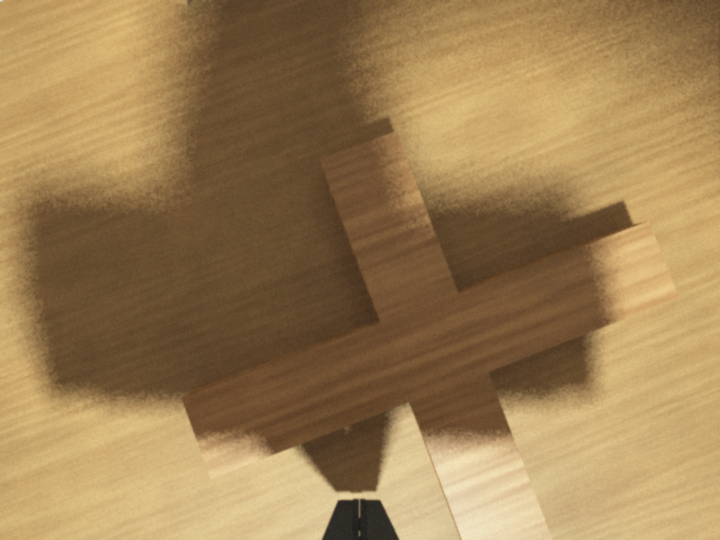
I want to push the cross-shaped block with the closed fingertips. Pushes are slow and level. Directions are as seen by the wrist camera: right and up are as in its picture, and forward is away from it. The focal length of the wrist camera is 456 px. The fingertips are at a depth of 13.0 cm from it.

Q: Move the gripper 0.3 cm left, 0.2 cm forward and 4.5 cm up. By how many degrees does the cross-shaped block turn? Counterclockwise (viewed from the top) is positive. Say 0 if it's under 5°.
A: -17
